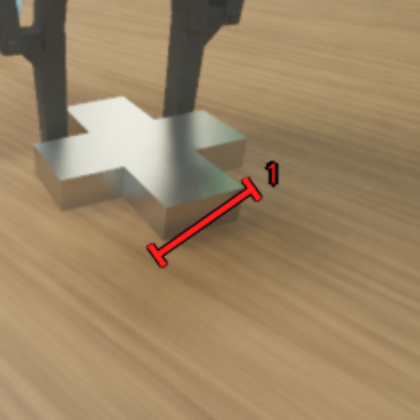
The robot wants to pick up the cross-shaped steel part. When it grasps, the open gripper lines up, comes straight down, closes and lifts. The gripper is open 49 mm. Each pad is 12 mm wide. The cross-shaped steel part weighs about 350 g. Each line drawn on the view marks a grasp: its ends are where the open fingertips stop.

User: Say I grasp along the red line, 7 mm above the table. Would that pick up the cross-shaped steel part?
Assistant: No
